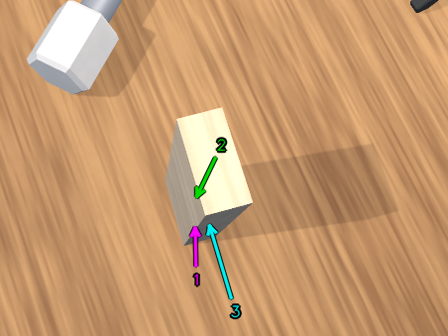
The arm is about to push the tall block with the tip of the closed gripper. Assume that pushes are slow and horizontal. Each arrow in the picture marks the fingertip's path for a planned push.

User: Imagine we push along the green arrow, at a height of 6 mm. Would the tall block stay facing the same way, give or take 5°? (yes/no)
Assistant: no
